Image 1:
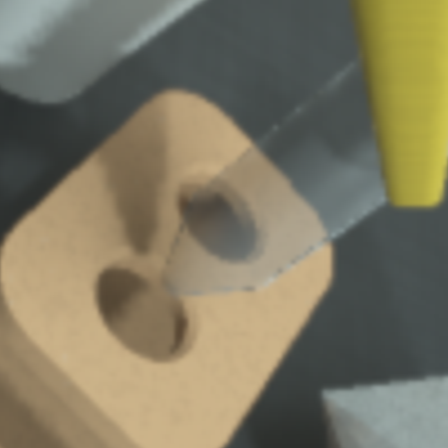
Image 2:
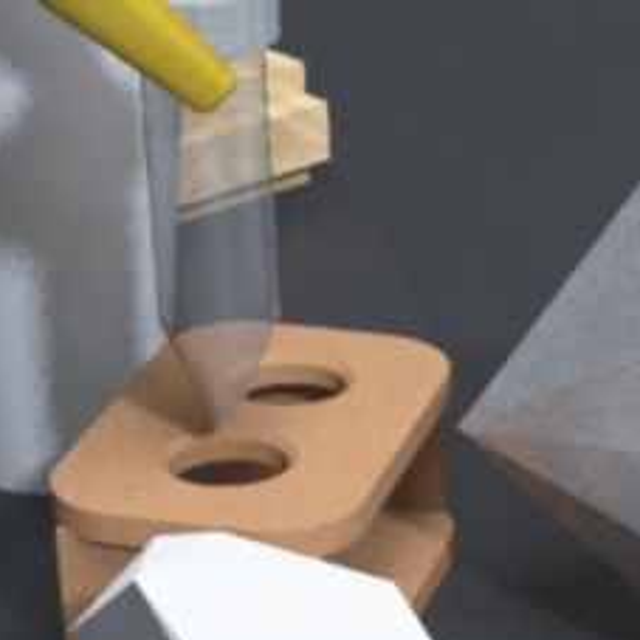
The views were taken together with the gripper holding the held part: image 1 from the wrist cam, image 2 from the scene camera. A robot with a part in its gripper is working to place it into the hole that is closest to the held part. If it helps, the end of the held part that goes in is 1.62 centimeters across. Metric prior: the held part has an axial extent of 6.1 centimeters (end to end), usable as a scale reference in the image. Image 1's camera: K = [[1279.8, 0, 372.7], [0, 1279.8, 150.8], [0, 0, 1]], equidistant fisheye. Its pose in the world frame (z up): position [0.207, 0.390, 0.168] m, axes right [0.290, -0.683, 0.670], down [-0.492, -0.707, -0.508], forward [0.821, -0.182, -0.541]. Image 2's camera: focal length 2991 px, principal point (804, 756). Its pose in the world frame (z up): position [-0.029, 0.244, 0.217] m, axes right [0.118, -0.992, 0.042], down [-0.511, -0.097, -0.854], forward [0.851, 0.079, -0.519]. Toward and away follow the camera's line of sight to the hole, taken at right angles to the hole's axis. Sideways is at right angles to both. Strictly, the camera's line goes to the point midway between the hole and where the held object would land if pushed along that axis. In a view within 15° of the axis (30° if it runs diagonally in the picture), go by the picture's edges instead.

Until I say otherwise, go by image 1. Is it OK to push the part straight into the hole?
Yes. It's lined up and straight, so slide it straight in.
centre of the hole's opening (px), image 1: (147, 303)
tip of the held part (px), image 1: (172, 284)
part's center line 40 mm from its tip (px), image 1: (353, 145)
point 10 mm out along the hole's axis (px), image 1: (185, 274)
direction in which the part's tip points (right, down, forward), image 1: [-0.67, 0.50, 0.54]
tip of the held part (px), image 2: (224, 412)
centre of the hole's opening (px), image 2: (228, 456)
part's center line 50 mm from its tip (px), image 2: (202, 62)
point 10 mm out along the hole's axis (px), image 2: (224, 391)
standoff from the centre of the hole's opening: 6.8 mm
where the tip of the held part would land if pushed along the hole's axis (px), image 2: (227, 457)
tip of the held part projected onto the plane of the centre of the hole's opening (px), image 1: (146, 304)
